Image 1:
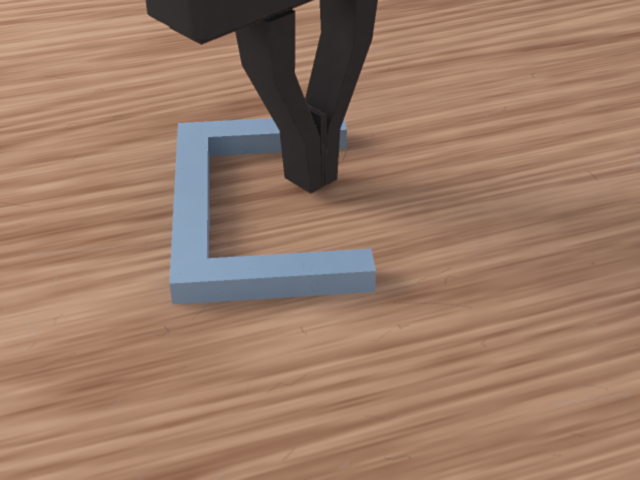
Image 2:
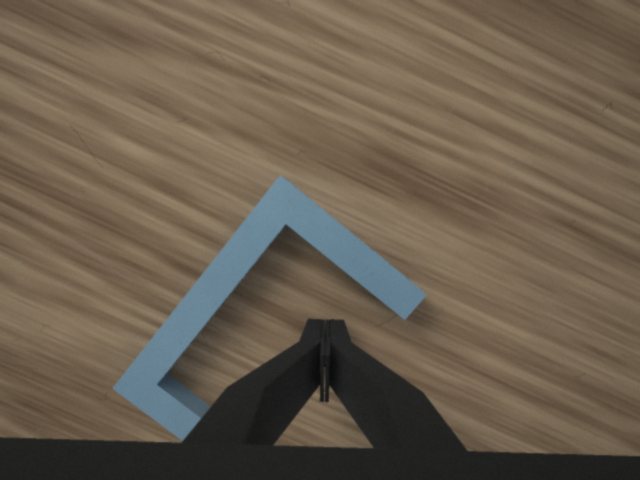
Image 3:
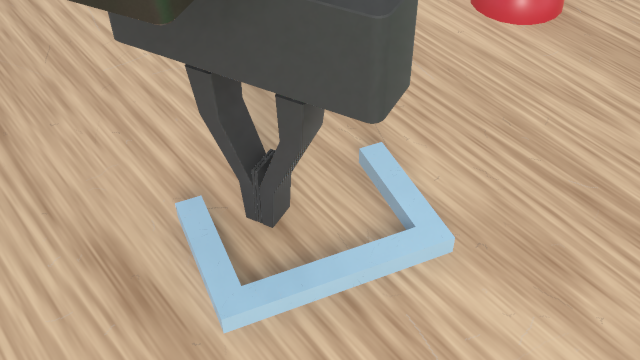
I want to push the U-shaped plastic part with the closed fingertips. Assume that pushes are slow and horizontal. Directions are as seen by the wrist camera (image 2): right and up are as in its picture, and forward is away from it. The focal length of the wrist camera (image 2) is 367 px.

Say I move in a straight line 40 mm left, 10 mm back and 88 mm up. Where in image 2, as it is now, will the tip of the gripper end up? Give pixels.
[234, 143]

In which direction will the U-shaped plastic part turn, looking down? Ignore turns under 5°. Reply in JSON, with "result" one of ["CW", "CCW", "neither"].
{"result": "CCW"}

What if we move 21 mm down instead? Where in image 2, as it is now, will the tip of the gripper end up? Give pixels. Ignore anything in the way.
[325, 383]

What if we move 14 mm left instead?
[294, 338]
